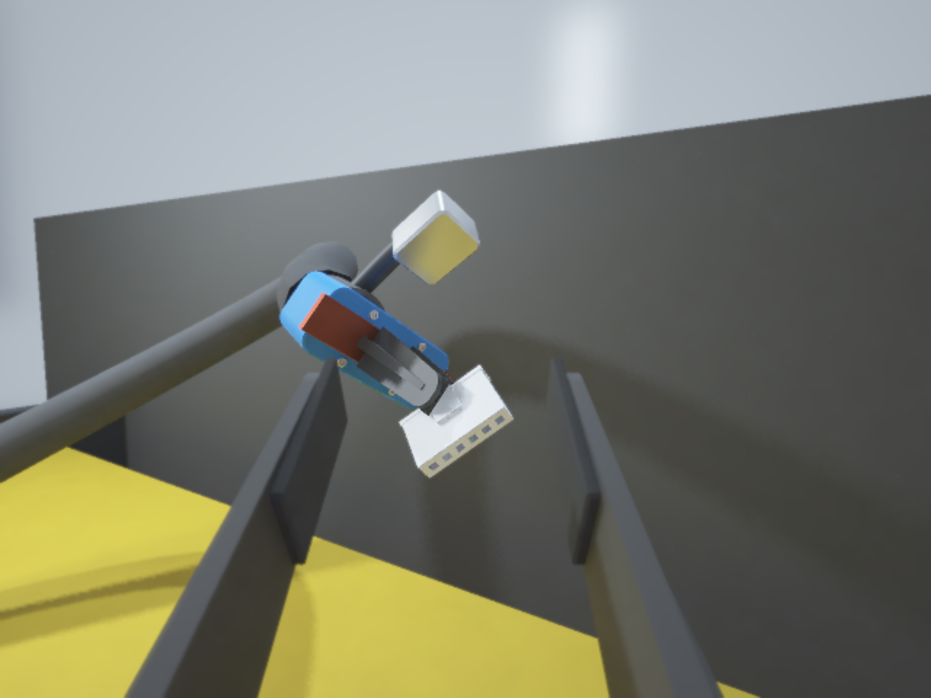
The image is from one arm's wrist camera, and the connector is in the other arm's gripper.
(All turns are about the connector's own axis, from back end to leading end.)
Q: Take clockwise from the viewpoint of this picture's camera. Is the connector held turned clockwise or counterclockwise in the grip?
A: Clockwise
